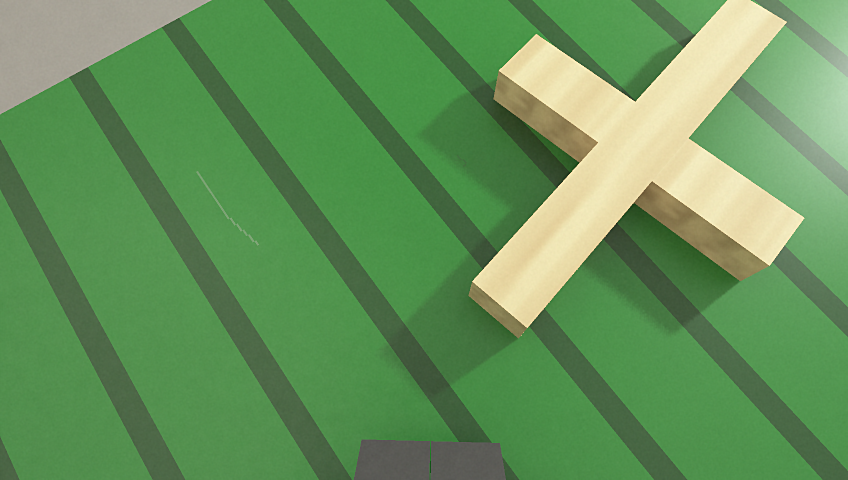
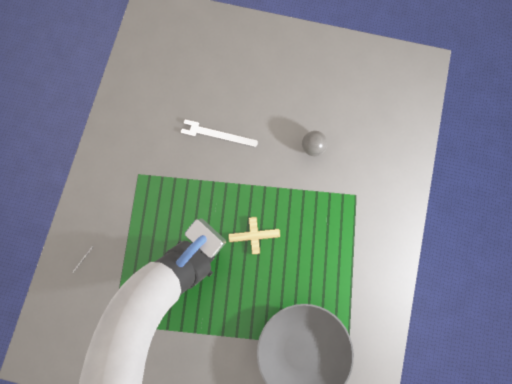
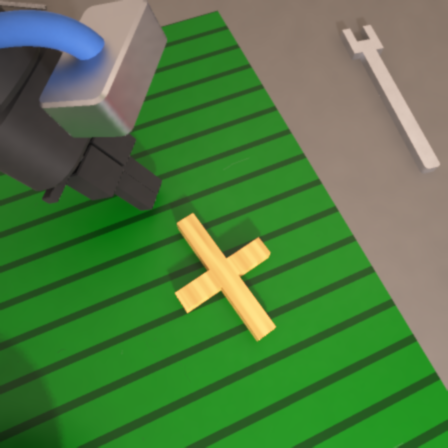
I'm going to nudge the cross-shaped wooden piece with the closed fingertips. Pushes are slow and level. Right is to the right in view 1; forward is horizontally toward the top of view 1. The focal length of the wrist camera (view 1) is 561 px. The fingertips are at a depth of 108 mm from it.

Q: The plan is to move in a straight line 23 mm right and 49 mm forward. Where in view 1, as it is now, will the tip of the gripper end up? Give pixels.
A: (534, 223)

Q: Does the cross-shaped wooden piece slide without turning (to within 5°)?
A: No
